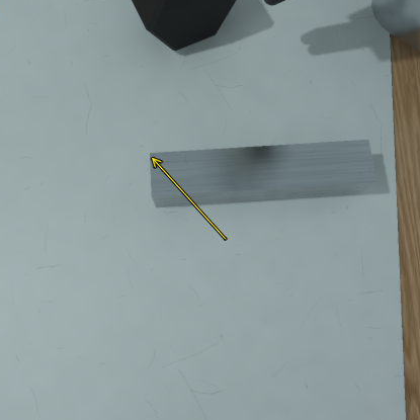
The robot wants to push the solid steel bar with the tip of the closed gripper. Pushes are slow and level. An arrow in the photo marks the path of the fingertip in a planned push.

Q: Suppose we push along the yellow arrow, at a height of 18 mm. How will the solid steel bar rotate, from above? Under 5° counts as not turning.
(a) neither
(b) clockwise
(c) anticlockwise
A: b
